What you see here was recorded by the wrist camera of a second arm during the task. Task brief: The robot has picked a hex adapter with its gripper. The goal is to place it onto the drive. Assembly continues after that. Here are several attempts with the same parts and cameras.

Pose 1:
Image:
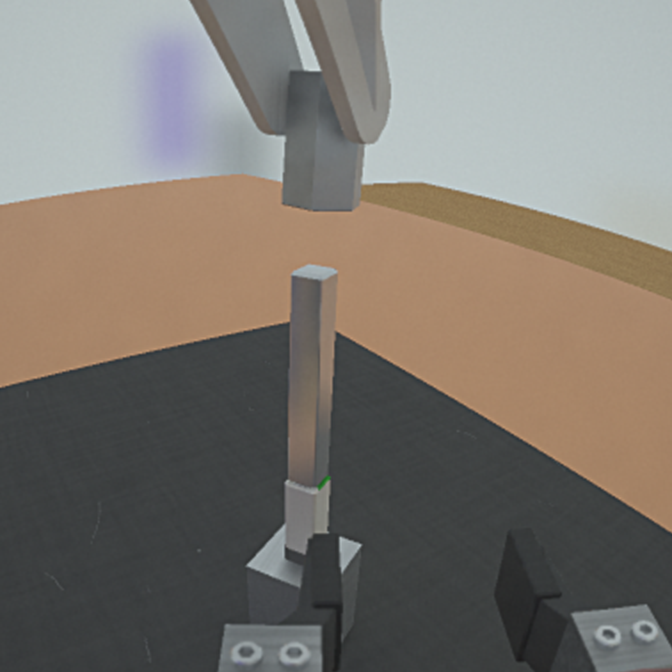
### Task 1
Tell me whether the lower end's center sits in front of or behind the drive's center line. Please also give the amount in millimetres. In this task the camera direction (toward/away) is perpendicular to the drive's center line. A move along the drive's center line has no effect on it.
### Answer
in front, 1 mm

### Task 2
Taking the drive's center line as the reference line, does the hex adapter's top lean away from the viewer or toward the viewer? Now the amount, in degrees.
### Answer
0 degrees

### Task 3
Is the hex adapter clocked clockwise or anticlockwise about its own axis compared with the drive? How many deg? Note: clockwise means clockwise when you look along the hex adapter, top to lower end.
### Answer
anticlockwise, 14 degrees

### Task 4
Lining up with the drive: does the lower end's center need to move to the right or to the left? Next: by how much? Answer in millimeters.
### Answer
left, 1 mm

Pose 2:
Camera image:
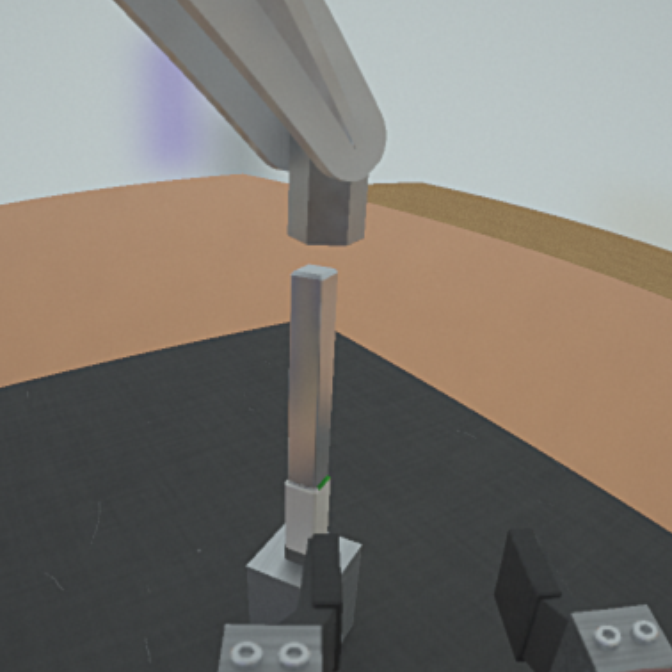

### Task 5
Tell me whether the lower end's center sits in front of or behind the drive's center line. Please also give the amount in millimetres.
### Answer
behind, 6 mm

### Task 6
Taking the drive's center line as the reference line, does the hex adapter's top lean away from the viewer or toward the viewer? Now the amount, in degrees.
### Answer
toward, 2 degrees

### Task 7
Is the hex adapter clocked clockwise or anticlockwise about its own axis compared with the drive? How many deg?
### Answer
clockwise, 2 degrees

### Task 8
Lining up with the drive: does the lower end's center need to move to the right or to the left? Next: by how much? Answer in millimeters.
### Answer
left, 3 mm

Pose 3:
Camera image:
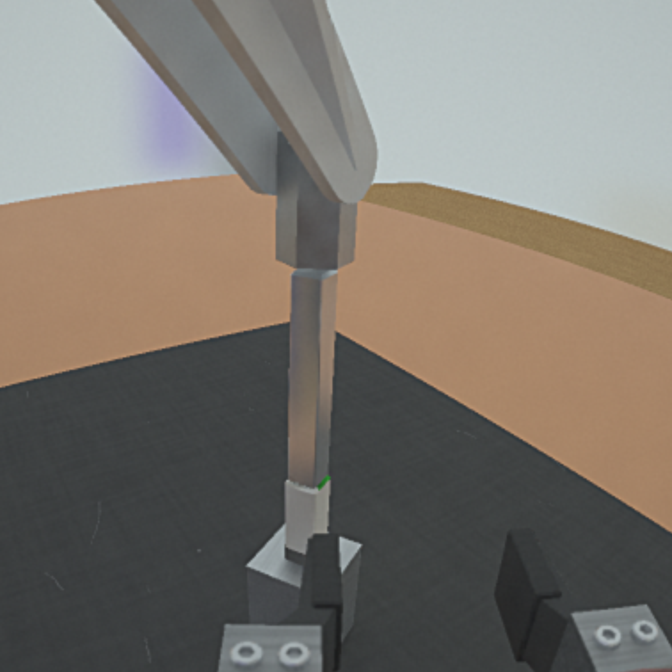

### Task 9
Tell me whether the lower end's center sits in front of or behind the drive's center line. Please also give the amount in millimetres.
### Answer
0 mm

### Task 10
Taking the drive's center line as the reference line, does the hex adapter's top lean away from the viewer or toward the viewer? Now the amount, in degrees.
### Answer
0 degrees

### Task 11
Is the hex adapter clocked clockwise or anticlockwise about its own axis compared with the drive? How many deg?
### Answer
0 degrees

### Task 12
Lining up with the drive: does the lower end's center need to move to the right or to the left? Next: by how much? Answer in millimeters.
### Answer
0 mm

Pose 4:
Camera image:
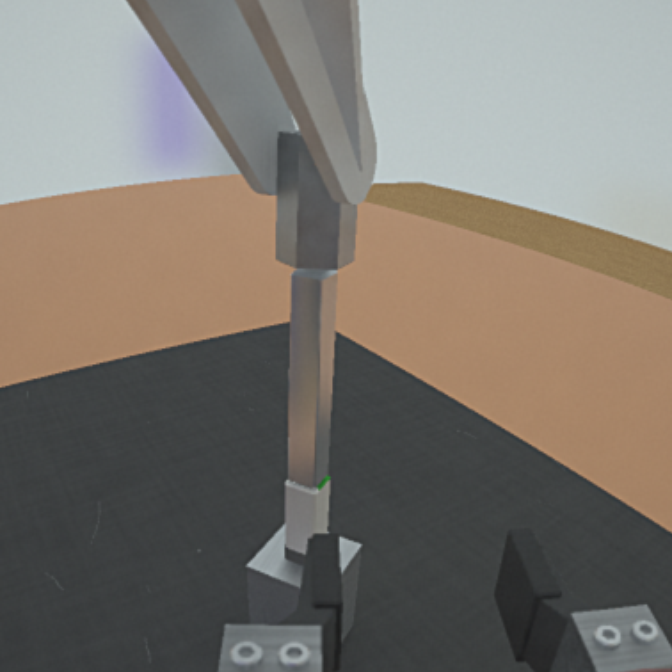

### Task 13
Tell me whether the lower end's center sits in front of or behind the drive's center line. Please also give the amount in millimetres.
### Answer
0 mm

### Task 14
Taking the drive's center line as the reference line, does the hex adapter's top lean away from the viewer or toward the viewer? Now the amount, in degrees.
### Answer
0 degrees

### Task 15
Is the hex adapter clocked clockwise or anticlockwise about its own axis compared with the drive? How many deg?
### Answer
0 degrees

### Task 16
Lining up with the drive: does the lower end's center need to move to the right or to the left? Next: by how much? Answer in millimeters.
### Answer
0 mm

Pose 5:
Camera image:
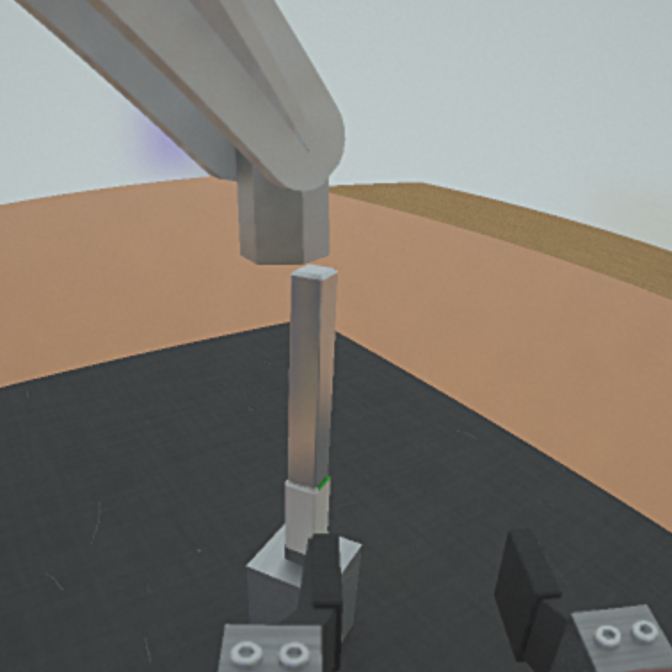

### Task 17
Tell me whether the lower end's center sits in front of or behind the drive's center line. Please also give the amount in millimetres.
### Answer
in front, 18 mm

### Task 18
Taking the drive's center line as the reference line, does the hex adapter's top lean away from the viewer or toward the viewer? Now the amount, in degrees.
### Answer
away, 2 degrees

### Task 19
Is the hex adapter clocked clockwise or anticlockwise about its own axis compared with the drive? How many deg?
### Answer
clockwise, 6 degrees

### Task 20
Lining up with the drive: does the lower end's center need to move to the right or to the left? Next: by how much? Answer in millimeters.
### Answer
right, 7 mm
